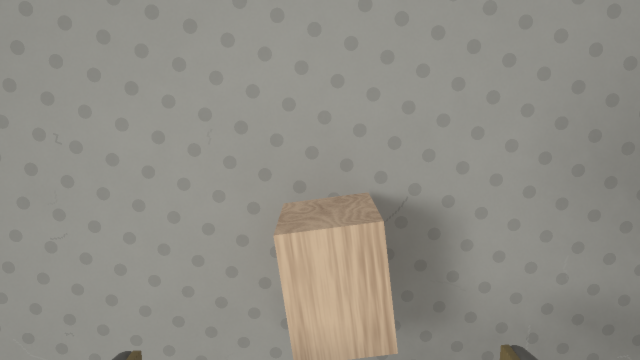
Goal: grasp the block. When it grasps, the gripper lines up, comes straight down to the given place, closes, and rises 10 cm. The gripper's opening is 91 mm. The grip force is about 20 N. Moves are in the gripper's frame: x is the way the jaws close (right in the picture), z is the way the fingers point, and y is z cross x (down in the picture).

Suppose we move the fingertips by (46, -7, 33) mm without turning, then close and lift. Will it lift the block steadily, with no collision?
No.

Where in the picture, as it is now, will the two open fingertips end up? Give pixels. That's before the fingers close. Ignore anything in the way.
(320, 275) and (596, 271)

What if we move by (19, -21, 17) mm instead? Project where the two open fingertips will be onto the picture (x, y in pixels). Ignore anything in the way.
(226, 253) and (546, 249)
